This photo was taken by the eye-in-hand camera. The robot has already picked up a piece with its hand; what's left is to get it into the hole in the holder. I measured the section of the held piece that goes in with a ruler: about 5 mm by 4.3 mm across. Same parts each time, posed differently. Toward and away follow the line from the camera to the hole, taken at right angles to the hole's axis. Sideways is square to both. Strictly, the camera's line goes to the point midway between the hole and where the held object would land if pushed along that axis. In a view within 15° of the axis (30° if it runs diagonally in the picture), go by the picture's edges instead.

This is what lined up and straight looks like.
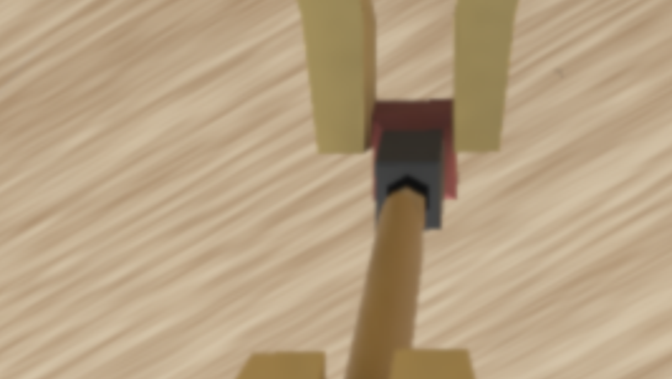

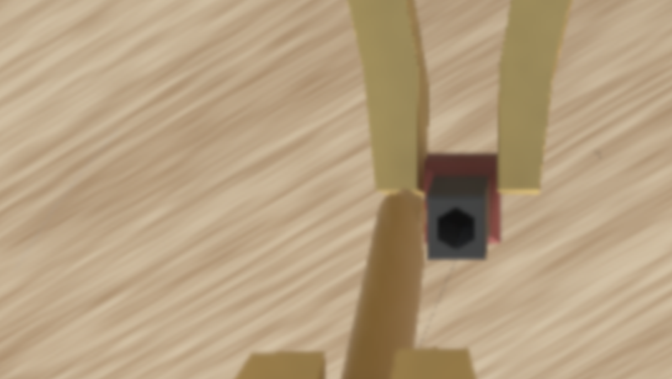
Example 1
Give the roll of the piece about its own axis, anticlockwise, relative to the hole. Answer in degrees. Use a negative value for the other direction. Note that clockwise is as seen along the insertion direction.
+5

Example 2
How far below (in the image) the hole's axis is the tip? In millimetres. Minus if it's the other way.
-7

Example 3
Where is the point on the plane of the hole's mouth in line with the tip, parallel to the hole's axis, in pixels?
[420, 172]

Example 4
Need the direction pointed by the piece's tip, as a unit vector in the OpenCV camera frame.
[-0.05, -0.16, 0.99]

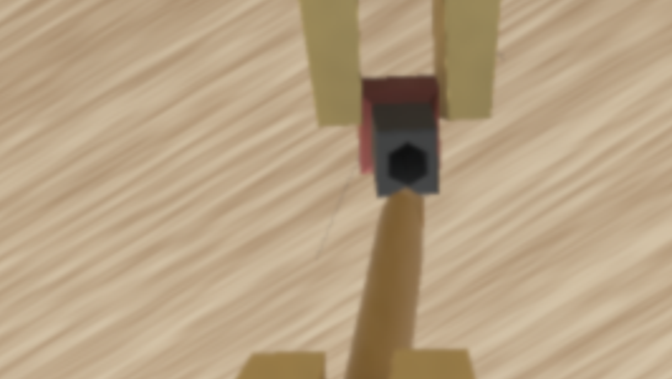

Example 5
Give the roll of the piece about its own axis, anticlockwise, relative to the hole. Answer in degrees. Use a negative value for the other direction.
0

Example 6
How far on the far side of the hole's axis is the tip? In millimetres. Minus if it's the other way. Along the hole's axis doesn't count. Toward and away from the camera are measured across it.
+1

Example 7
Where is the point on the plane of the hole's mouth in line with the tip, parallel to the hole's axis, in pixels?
[399, 175]

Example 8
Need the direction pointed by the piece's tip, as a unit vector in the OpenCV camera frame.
[-0.05, -0.16, 0.99]

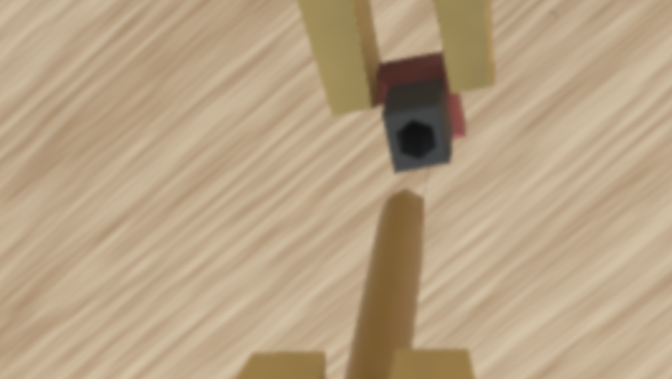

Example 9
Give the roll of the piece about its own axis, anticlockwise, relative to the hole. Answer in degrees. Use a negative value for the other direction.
-10

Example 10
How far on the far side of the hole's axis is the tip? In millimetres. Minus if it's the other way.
0

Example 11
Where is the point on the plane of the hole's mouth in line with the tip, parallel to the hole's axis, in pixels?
[416, 137]

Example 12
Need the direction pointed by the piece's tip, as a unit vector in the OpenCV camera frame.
[-0.05, -0.16, 0.99]

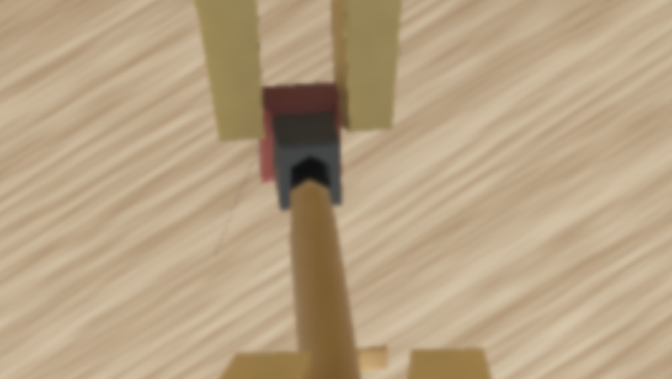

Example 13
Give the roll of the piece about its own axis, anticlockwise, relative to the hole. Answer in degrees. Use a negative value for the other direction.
0

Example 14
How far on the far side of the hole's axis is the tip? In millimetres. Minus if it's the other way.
-3

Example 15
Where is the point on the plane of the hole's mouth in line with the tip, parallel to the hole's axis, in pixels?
[299, 157]

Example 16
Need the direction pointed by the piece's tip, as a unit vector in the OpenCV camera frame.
[-0.21, -0.18, 0.96]

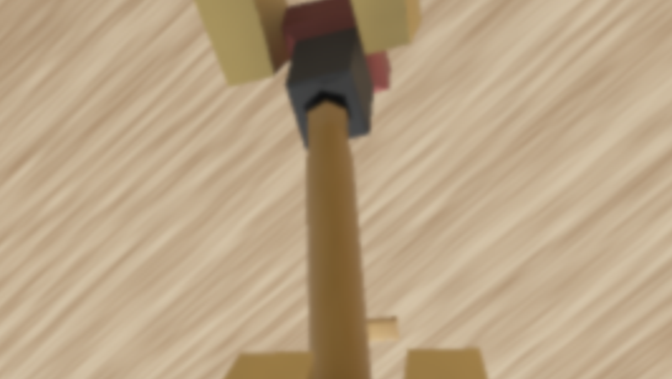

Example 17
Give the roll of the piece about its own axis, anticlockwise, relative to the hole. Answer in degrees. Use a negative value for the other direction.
-13

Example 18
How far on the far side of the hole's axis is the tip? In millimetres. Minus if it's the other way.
0

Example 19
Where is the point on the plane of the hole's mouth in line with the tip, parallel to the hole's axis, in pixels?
[328, 110]

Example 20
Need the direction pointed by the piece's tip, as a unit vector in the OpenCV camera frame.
[-0.17, -0.34, 0.92]

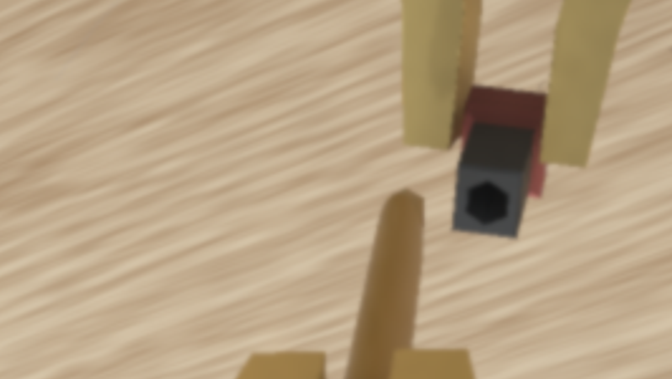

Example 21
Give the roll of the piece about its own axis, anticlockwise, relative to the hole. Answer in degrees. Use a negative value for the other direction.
+6

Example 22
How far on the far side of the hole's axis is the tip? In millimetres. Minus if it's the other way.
+4

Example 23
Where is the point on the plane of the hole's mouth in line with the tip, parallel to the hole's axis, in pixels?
[407, 204]

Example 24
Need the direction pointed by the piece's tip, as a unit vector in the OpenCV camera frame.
[-0.05, -0.16, 0.99]
